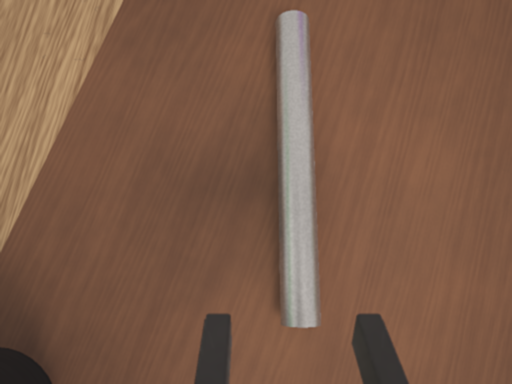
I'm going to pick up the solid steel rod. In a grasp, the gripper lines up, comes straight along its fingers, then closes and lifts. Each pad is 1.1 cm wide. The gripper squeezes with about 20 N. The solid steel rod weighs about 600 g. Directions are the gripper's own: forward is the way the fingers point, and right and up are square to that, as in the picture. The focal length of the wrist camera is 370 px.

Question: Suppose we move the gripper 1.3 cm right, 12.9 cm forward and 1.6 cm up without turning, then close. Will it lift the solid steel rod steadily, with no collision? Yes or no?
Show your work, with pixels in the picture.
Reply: Open fingertips: (263, 147) and (328, 147)
Their height above the table: 1.2 cm
Way in: clear.
The fingers overlap it by 1.9 cm from their tips.
Width at the pads: 2.2 cm
Once gripped, the pads press on it head-on.
Weight: about 600 g
Center of mass: (296, 159)
The pads can hold that.
Answer: Yes
